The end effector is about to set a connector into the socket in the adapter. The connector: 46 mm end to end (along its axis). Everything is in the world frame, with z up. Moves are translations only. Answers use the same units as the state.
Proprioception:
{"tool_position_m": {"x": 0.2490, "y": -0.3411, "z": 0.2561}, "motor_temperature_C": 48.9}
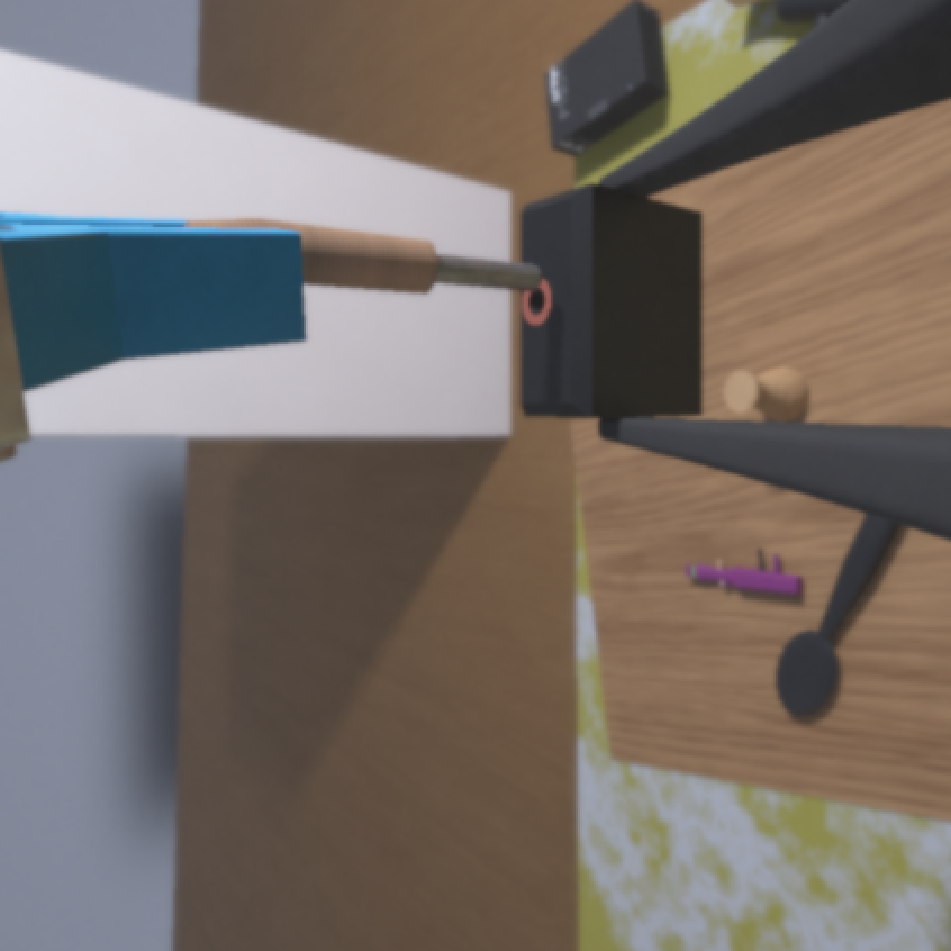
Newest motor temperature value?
48.9 C
